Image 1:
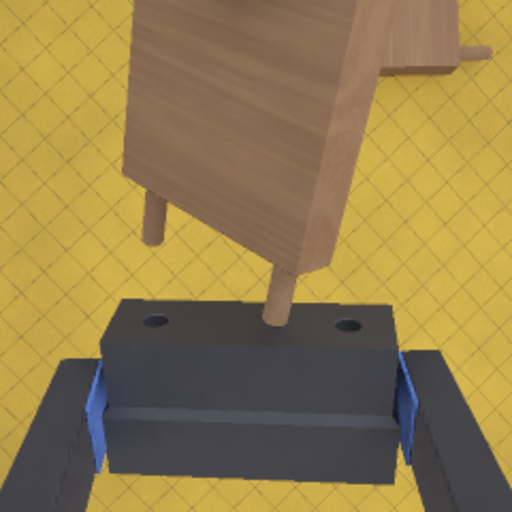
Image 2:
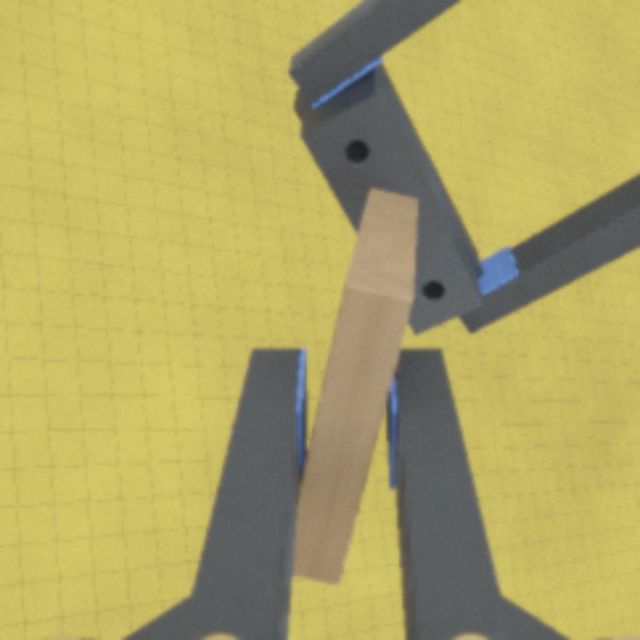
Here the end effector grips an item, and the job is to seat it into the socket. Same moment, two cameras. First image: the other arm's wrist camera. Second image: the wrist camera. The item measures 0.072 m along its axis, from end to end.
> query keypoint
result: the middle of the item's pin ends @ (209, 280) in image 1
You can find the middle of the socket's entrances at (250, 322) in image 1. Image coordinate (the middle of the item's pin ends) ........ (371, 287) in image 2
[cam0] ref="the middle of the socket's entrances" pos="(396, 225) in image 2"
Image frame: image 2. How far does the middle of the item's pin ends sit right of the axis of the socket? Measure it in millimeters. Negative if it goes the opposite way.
-6
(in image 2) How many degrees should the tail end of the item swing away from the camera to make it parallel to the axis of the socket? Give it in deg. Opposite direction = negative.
+10
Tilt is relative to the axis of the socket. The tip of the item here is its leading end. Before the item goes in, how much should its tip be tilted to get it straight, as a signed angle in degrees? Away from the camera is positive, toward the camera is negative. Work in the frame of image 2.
-10°
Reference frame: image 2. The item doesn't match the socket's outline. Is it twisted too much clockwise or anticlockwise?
clockwise
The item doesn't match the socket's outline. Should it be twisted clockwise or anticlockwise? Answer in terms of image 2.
anticlockwise
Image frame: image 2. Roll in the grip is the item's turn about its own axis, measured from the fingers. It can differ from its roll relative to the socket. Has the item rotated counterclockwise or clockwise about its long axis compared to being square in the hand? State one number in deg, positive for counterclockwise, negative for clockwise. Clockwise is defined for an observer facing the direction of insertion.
-12
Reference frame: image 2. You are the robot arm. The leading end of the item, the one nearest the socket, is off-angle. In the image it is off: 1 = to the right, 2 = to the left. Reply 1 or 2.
1
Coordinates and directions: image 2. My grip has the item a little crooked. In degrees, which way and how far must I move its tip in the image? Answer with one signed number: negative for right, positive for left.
4°
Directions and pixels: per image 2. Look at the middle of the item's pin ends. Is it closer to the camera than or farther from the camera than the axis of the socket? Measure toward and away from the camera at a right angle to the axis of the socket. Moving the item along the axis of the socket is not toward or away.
Farther
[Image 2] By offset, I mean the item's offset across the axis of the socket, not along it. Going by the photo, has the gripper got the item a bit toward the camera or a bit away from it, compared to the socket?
A bit away from the camera, 12 mm.
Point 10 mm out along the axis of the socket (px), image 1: (249, 271)
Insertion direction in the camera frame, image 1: [0.02, 0.83, 0.55]
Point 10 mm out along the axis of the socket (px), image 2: (399, 246)
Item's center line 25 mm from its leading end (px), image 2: (363, 328)
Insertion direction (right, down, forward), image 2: [0.00, -0.55, 0.83]
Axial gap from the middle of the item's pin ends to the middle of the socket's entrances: 3 mm
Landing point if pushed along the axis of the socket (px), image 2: (371, 280)
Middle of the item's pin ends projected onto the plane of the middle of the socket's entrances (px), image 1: (210, 295)
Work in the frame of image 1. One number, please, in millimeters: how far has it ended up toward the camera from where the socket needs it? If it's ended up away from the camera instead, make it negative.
-12 mm
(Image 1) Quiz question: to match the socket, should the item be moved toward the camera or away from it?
Toward it
